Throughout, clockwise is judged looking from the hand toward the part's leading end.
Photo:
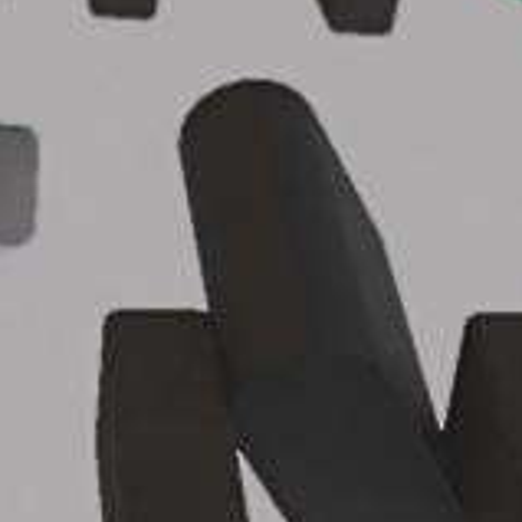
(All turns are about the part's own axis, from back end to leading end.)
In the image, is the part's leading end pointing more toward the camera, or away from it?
away
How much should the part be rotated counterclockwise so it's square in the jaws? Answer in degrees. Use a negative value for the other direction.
-30
